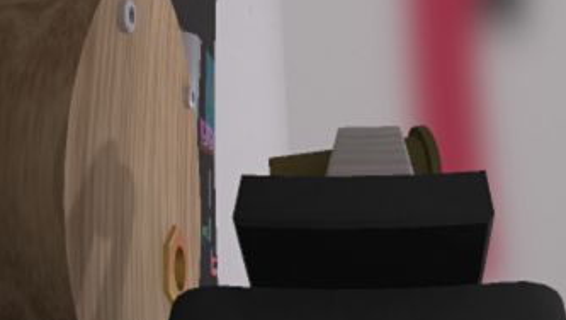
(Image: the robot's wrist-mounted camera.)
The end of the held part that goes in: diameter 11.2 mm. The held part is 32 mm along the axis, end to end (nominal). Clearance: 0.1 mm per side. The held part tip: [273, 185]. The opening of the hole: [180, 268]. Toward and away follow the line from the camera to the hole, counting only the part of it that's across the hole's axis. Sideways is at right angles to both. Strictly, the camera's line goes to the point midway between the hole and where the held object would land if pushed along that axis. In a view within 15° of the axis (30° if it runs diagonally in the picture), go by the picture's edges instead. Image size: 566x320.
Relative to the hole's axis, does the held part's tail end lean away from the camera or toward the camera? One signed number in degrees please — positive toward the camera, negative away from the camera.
-9

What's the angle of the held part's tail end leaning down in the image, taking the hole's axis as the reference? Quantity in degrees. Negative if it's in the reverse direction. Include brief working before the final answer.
Tip at [273, 185]
30 mm back along its center line: [417, 162]
If it were straight, that would be at [424, 176]
The difference has a component of 16.5 px up in the image
At about 4.78 px/mm, that's 16.5 / 4.78 = 3.5 mm
Its tail end leans asin(3.5 / 30) = 7° that way, so its tip points down in the image
Answer: -7

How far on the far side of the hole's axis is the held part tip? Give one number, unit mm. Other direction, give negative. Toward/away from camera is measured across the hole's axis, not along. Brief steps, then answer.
Tip at [273, 185], hole at [180, 268]
Gap along the axis ≈ 24.7 mm
Pushed straight in, it lands at [151, 184]
Its miss has a component of 27.0 px toward the camera
Scale that way ≈ 1.12 px/mm
Offset = 27.0 / 1.12 = 24.1 mm
Answer: -24.1
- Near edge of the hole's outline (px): [174, 270]
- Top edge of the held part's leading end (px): [269, 157]
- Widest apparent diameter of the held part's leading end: 55 px
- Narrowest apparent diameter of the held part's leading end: 5 px
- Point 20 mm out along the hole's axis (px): [265, 269]
